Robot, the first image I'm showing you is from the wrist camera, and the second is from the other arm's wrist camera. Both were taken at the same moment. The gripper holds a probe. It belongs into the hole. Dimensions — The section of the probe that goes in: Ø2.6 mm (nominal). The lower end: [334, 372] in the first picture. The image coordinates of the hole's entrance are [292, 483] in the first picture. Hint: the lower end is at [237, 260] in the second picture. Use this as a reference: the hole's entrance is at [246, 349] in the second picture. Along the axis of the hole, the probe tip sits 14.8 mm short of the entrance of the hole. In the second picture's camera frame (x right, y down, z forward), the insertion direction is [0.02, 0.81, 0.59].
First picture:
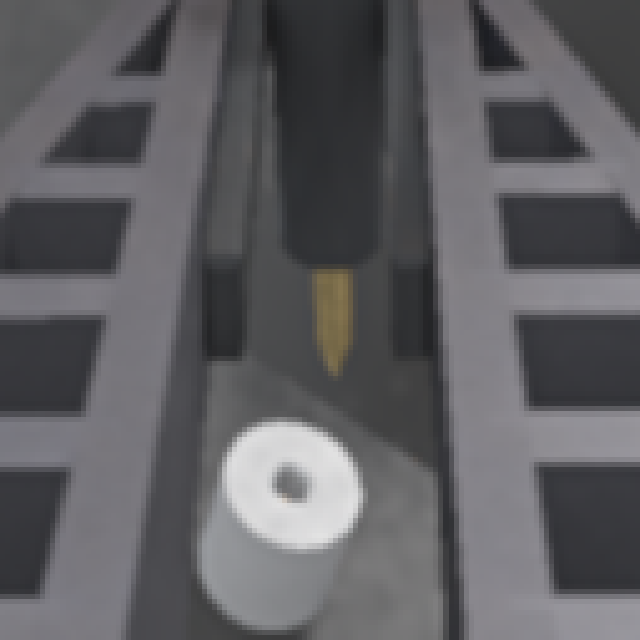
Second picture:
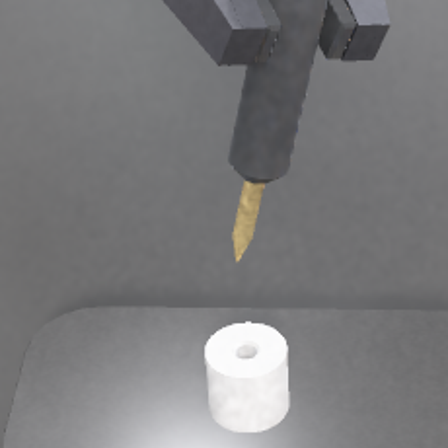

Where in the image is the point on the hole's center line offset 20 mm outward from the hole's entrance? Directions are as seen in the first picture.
[350, 311]

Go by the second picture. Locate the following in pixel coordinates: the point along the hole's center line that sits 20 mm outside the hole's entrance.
[239, 235]

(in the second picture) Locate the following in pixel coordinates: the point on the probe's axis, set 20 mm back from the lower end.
[265, 131]

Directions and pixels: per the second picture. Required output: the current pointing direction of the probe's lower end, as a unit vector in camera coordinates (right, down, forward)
[-0.20, 0.85, 0.48]

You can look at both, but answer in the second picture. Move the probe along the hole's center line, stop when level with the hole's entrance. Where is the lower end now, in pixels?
[242, 344]

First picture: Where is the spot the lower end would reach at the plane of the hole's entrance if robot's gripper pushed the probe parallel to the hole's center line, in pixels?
[292, 498]

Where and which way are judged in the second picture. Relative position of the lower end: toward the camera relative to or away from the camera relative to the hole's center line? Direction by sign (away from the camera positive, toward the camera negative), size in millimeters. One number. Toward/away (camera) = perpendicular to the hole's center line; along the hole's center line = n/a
1.2

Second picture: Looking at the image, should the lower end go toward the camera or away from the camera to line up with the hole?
toward

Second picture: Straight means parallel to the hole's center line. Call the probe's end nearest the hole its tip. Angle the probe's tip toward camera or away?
away

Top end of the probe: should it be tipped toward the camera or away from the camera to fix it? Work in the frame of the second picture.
toward

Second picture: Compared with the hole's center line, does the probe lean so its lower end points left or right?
left

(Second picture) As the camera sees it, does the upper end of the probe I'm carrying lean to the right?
Yes
